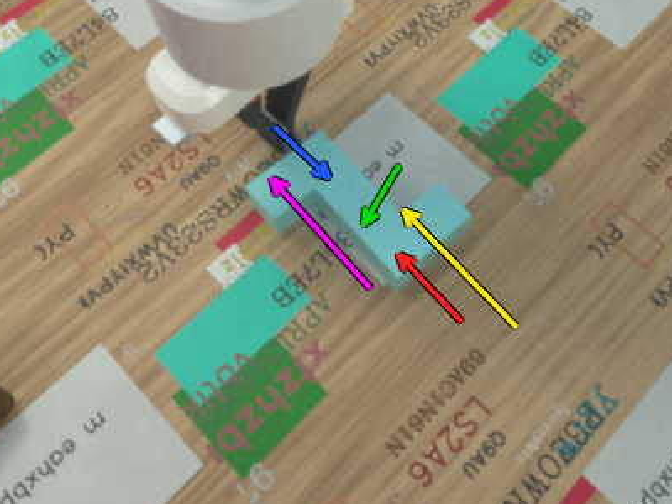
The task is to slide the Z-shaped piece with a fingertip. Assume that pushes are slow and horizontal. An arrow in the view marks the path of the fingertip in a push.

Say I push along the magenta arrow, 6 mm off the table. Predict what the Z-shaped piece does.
It slides, and turns clockwise by about 20° (seen from above).
